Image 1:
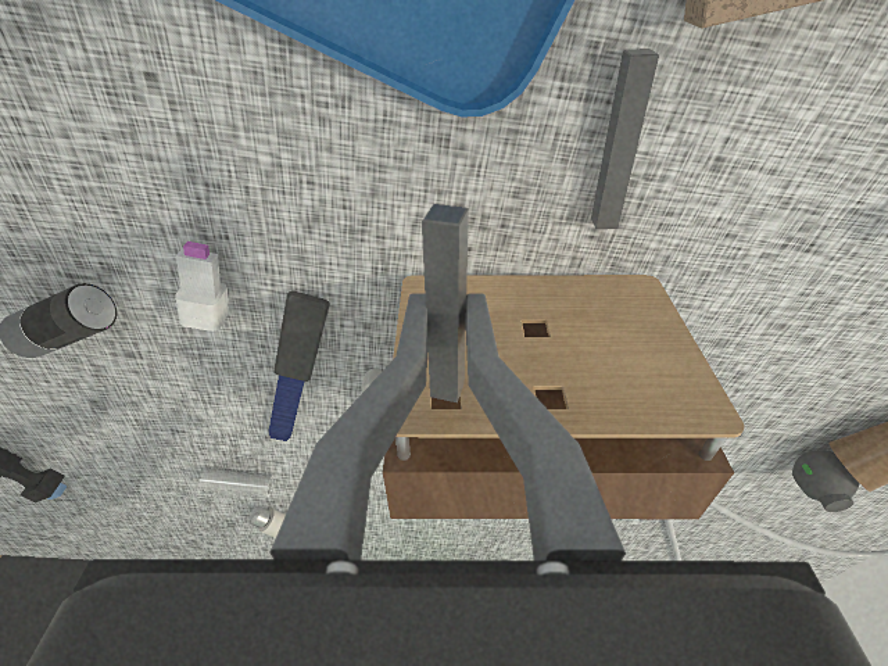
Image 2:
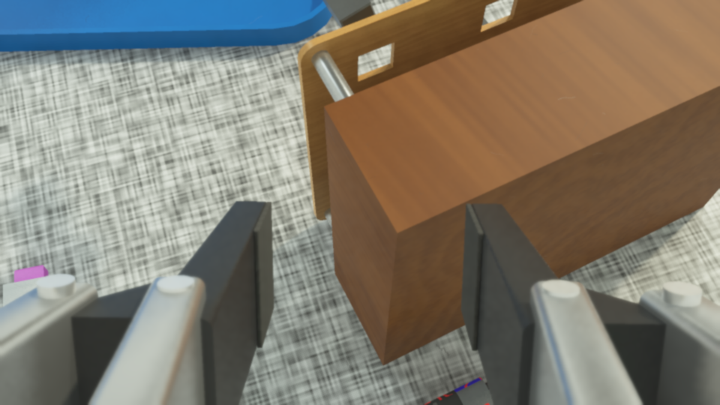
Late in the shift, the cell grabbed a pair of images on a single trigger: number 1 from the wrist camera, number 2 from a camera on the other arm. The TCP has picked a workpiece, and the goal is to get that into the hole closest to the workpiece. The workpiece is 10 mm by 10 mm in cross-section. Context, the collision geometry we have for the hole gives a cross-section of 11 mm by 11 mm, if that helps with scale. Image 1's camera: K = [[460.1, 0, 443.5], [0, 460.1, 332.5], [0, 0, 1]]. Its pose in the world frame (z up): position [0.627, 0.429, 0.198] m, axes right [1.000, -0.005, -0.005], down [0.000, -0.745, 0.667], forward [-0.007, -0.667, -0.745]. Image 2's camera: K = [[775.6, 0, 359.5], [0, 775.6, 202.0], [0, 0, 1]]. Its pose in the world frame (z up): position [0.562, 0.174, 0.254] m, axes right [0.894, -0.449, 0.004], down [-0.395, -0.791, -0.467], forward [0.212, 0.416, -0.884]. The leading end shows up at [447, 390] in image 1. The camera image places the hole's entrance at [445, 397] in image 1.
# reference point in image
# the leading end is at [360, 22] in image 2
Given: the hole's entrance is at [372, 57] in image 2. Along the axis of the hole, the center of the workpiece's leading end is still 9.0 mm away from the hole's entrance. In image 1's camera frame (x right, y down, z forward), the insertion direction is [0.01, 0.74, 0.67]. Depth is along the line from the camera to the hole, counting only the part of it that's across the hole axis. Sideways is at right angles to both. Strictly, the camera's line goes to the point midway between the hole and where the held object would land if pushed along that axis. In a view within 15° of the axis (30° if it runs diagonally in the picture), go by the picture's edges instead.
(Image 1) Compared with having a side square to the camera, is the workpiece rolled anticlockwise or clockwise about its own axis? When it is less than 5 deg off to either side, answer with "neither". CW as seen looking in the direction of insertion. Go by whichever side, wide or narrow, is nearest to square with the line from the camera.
Clockwise

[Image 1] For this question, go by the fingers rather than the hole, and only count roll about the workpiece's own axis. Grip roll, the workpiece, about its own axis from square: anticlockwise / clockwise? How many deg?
Clockwise, 16 deg

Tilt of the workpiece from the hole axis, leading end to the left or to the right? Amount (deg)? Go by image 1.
0 deg

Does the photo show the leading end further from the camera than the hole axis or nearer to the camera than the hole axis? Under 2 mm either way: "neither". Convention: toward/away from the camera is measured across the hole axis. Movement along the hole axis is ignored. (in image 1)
Nearer

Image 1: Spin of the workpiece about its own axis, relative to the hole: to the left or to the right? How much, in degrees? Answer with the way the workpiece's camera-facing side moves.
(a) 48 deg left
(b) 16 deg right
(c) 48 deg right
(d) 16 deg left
d
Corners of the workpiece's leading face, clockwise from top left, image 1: [439, 379], [462, 383], [456, 402], [431, 397]
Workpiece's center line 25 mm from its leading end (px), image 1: [446, 339]
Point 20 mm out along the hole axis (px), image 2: [341, 7]
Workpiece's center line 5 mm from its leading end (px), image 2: [352, 10]
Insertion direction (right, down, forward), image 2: [0.45, 0.79, -0.42]
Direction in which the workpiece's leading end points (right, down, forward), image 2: [0.46, 0.79, -0.42]
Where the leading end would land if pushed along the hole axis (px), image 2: [375, 45]
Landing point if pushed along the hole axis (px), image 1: [447, 406]
